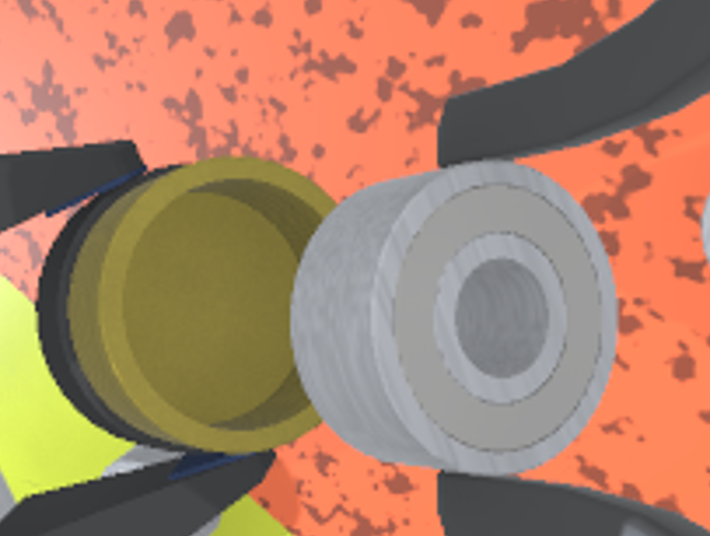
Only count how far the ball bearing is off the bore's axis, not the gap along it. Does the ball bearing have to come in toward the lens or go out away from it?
in
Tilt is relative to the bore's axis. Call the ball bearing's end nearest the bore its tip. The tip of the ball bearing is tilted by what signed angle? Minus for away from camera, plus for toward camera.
+7°
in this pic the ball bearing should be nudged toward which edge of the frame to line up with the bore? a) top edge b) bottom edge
a
